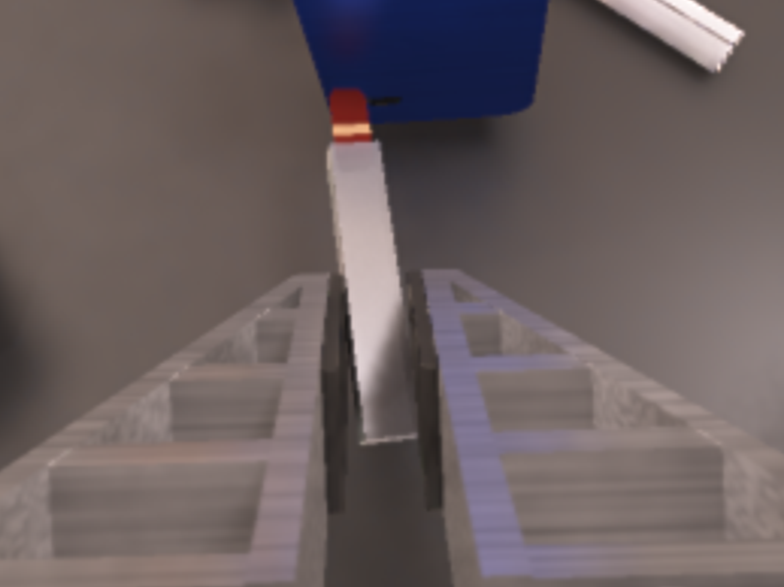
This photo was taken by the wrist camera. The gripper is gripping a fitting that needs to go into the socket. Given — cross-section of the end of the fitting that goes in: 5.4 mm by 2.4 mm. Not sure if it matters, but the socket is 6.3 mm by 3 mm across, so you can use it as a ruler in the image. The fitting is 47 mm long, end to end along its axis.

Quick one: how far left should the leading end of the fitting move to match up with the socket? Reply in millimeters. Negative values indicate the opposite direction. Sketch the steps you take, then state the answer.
Tip at [344, 91], socket at [384, 101]
Gap along the axis ≈ 2.7 mm
Pushed straight in, it lands at [344, 74]
Its miss has a component of 38.7 px left
Scale that way ≈ 6.41 px/mm
Offset = 38.7 / 6.41 = 6.0 mm
Final answer: -6.0

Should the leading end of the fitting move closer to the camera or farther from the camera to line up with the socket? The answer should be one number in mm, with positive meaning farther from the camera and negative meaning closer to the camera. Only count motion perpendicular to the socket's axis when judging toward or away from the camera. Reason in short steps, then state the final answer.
Tip at [344, 91], socket at [384, 101]
Gap along the axis ≈ 2.7 mm
Pushed straight in, it lands at [344, 74]
Its miss has a component of 27.8 px closer to the camera
Scale that way ≈ 2.61 px/mm
Offset = 27.8 / 2.61 = 10.7 mm
Final answer: 10.7

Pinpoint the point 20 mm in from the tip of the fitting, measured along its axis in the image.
[362, 223]

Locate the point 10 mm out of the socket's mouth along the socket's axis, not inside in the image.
[386, 161]

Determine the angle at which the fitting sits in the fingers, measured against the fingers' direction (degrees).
57

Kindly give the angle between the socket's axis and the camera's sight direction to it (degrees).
67
